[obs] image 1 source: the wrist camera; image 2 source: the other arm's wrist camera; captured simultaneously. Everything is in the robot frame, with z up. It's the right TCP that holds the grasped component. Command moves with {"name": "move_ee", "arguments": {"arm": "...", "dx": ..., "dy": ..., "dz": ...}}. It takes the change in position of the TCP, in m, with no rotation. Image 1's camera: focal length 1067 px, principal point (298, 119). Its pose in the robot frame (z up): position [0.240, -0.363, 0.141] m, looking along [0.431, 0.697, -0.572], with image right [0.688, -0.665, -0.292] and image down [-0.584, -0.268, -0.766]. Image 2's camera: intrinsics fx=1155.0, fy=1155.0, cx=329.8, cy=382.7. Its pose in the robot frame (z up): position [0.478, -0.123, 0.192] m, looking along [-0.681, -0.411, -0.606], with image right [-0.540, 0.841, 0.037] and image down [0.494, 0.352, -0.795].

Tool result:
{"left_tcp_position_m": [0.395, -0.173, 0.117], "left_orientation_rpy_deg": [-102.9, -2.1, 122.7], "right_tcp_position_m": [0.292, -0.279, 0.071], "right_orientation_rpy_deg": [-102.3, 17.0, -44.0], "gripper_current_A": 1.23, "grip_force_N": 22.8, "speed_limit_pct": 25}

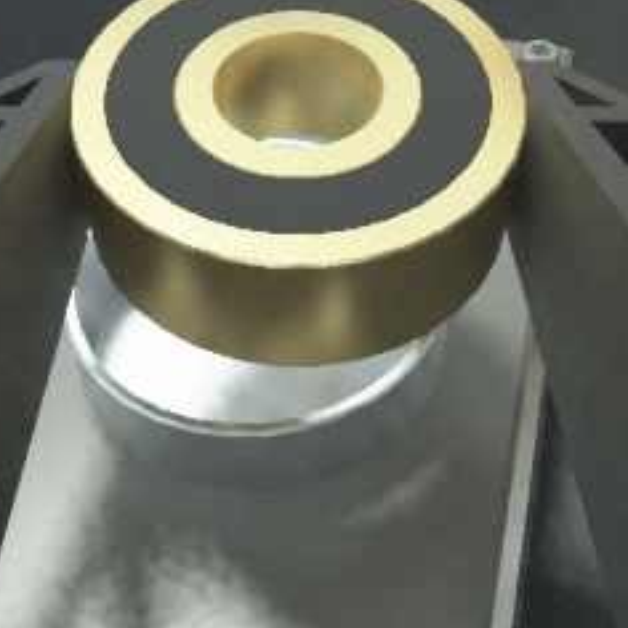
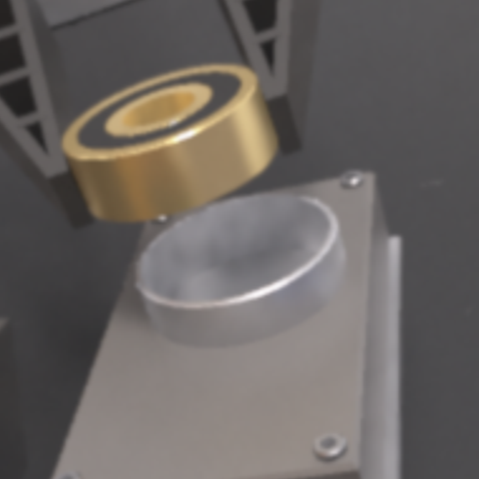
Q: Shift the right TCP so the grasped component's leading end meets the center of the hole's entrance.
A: {"name": "move_ee", "arguments": {"arm": "right", "dx": -0.003, "dy": 0.013, "dz": -0.017}}
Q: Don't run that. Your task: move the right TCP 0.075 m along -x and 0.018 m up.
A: {"name": "move_ee", "arguments": {"arm": "right", "dx": -0.075, "dy": 0.000, "dz": 0.018}}
